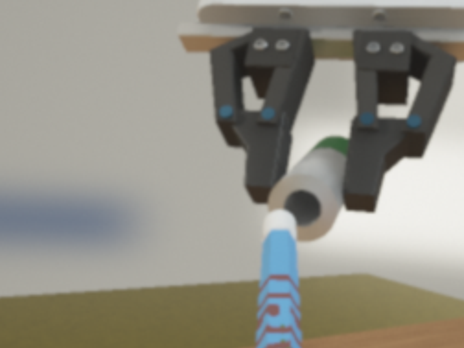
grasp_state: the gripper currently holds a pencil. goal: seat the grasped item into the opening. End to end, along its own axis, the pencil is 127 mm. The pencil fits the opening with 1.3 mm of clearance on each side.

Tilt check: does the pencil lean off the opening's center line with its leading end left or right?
Left
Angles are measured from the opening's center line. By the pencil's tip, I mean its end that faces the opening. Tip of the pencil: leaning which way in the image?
Left
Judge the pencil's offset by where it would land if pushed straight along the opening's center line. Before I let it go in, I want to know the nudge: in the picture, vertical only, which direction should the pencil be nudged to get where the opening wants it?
Up
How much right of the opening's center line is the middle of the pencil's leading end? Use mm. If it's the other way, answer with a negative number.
-4.6
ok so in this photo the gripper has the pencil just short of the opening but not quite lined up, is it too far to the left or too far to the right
too far to the left
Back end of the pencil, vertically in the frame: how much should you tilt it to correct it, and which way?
7°, up
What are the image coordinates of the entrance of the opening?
(302, 208)
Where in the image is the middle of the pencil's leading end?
(279, 223)
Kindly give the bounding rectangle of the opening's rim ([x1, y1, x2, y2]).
[283, 189, 321, 227]
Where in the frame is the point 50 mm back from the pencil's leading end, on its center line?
(278, 318)
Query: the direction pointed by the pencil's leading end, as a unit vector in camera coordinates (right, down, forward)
[0.00, -0.38, 0.92]
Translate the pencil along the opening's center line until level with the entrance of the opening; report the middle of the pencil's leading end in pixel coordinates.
(288, 212)
